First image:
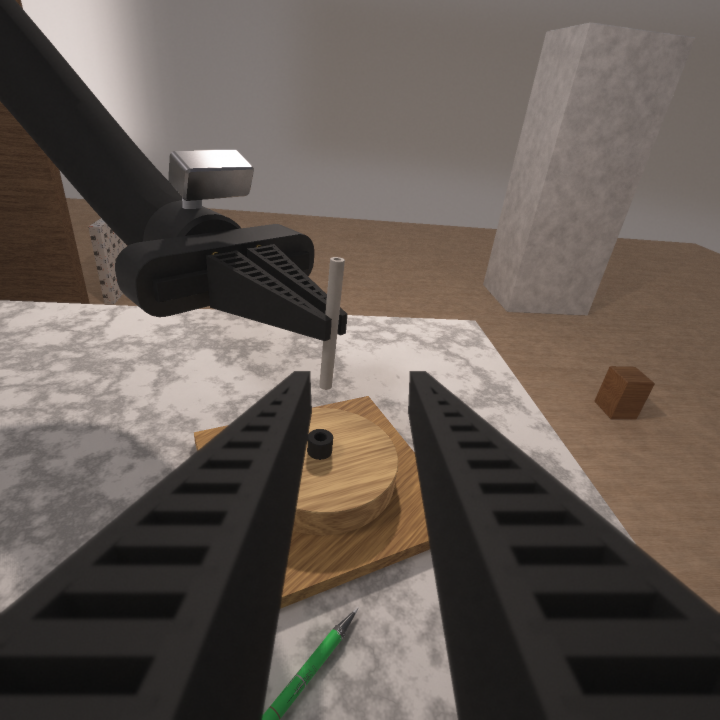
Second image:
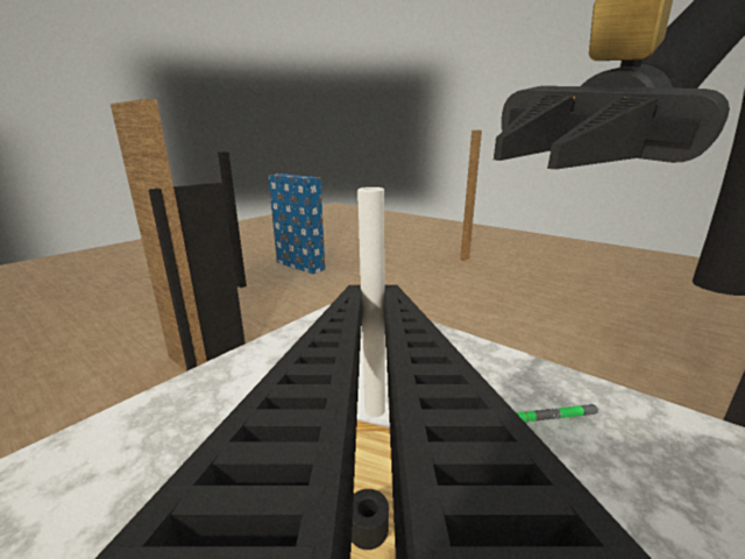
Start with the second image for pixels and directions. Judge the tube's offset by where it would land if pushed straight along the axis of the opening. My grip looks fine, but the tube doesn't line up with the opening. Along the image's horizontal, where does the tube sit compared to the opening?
To the right of it.

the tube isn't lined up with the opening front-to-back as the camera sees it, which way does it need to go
forward, toward the camera
